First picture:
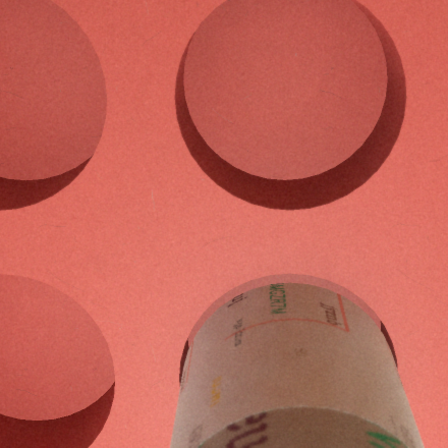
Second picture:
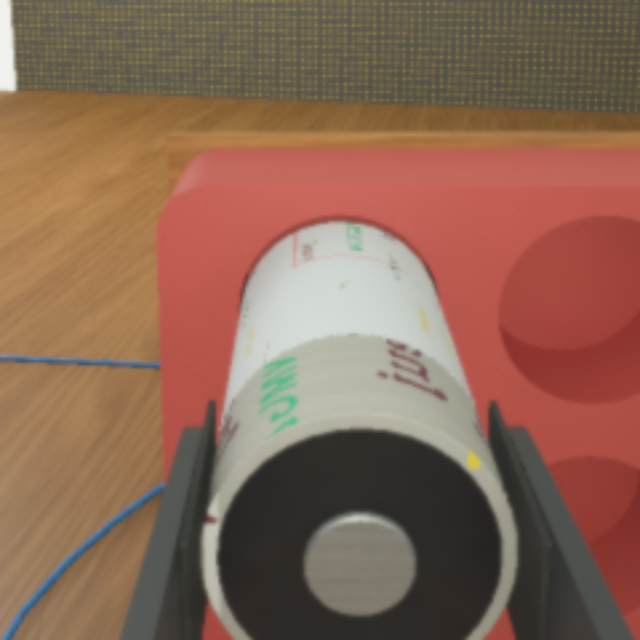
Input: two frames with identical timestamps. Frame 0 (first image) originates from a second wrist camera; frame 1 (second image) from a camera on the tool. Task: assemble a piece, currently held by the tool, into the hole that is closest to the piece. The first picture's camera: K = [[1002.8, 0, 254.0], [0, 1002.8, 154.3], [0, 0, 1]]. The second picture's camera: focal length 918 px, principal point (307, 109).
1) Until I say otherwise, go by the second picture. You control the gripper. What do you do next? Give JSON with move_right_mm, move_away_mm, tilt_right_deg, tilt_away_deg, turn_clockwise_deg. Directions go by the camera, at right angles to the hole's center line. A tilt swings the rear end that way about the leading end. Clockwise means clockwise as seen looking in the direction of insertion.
{"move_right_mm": 0.0, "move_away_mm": 0.1, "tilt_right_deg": 0, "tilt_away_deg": 0, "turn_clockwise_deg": 0}
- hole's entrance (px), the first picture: (288, 378)
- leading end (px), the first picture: (289, 383)
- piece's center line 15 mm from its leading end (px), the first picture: (292, 428)
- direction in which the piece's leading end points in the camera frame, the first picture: [0.00, -0.20, 0.98]
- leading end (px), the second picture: (339, 315)
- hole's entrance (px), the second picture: (339, 311)
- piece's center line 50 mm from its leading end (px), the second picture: (354, 495)
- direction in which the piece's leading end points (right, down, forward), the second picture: [0.00, -0.20, 0.98]
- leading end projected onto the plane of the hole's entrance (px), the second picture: (339, 310)
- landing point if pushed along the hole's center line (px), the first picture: (288, 378)
